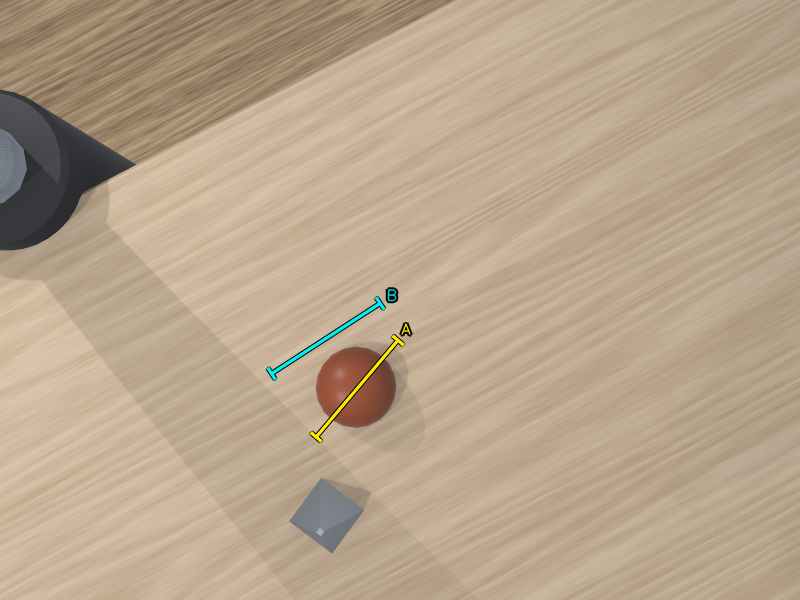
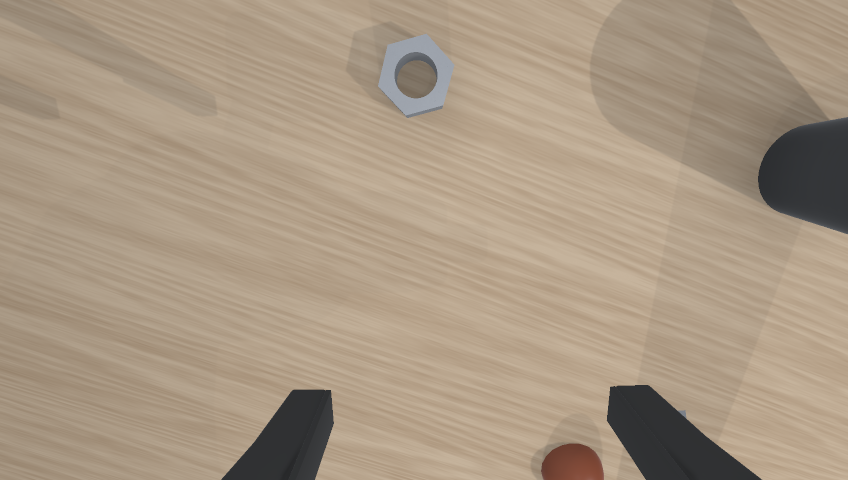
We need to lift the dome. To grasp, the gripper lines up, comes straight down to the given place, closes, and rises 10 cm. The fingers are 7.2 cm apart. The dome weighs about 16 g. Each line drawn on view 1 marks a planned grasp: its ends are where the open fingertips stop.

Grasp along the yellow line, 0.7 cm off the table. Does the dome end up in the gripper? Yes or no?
Yes
